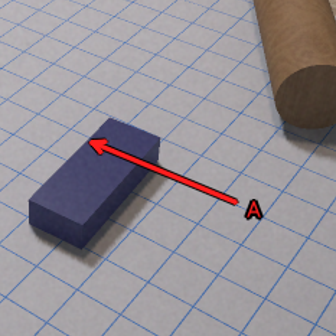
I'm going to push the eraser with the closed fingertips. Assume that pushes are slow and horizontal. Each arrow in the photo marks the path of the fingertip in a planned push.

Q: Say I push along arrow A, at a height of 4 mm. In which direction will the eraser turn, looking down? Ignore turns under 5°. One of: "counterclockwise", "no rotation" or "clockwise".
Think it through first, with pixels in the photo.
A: The push goes from (235, 202) to (92, 142).
In the photo, it goes mostly left.
The center of mass is at (96, 179).
The push's line passes above the center of mass.
Pushing left, above the center of mass, turns it counterclockwise.
Answer: counterclockwise
